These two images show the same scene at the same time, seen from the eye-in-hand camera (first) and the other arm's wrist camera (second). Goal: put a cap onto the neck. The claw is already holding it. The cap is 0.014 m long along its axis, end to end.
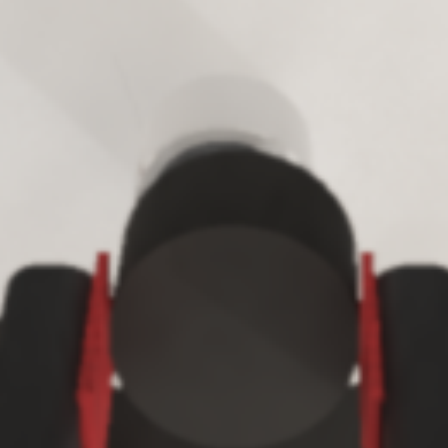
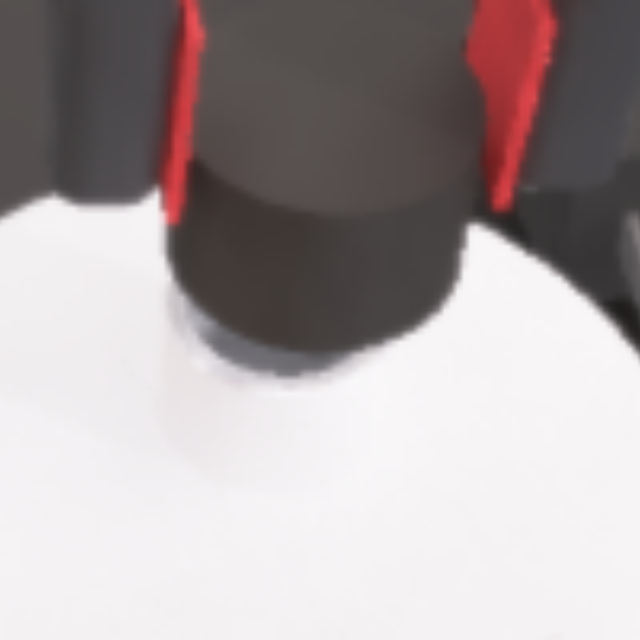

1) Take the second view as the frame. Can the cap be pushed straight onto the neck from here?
No. Move the cap 1.7 mm to the left. Then slide it straight on.
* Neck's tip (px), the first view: [223, 207]
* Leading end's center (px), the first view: [239, 254]
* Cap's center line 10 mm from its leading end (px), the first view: [235, 315]
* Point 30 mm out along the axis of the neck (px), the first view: [212, 395]
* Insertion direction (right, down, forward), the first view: [0.00, -0.29, 0.96]
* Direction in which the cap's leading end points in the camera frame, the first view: [0.01, -0.29, 0.96]
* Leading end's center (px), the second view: [311, 245]
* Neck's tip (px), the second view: [278, 305]
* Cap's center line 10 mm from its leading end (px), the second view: [324, 141]
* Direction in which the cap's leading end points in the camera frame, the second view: [0.03, 0.71, 0.70]
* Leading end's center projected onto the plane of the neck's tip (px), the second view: [302, 313]
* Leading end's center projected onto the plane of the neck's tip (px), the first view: [240, 216]

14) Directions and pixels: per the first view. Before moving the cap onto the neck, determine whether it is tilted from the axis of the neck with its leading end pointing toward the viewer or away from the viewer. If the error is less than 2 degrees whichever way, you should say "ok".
ok

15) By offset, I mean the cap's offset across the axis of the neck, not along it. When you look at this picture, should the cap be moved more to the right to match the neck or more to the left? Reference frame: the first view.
left

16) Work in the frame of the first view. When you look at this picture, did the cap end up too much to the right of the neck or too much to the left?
right
